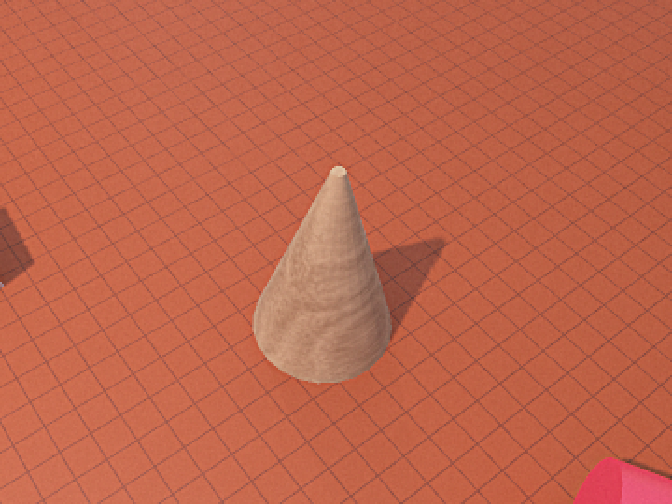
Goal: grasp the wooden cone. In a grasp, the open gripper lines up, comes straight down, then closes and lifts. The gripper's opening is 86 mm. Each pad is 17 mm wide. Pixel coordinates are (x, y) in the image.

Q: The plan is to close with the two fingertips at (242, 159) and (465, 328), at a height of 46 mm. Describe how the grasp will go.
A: It's held firmly, and lifts cleanly.
